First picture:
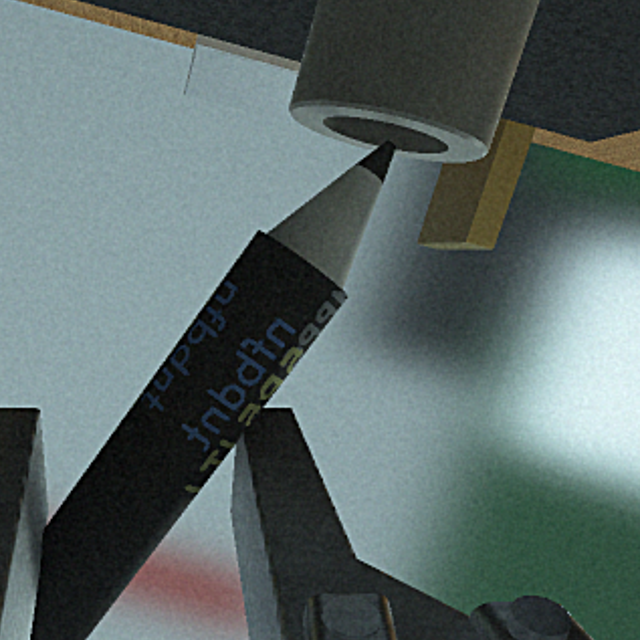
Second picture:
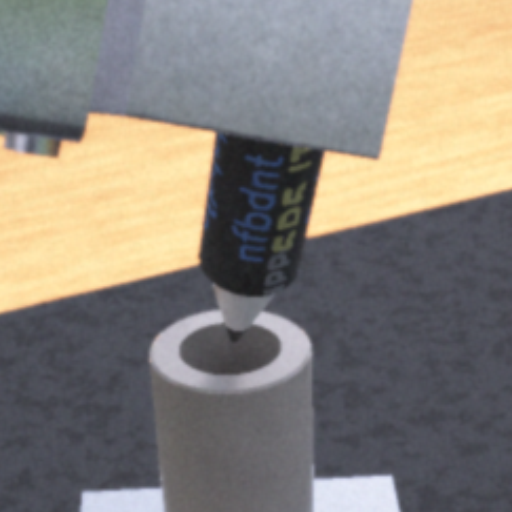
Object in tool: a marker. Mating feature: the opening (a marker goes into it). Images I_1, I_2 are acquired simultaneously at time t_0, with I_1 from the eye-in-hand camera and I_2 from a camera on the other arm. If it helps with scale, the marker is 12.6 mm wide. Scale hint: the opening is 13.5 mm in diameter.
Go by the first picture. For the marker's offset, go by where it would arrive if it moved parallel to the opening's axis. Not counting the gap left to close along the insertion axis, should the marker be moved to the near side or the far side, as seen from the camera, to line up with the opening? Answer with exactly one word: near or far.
near

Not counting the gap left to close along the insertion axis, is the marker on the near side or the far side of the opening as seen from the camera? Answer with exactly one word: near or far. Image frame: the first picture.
far

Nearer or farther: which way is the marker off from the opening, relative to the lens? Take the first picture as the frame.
Farther

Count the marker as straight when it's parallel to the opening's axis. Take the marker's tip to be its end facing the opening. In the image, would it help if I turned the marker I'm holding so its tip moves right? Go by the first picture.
No

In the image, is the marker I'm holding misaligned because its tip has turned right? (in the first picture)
Yes

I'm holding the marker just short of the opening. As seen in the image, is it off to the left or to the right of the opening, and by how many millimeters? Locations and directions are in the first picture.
To the right, 1.0 mm

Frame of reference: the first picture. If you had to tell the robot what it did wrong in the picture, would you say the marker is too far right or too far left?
I'd say it's too far right.
